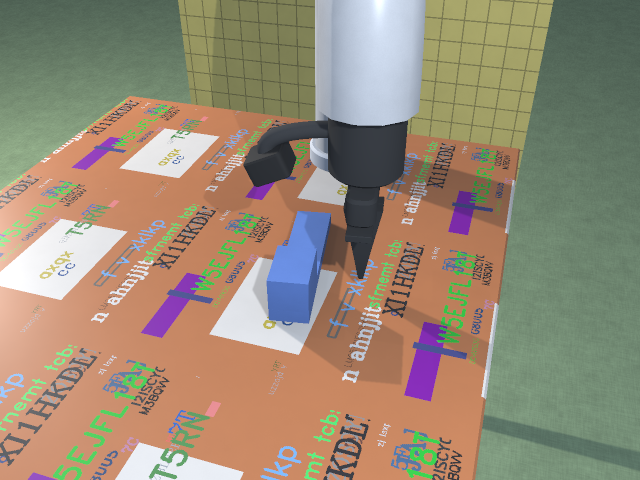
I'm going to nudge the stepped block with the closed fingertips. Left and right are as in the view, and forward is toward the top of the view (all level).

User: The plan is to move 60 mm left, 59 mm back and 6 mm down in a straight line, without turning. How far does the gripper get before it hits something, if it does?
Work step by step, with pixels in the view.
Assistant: Path of the gripper's tip: (360, 276) to (293, 325)
Height above the table: 14 mm to 8 mm
After 53 mm, a finger hits the stepped block at (311, 269).
Answer: About 53 mm
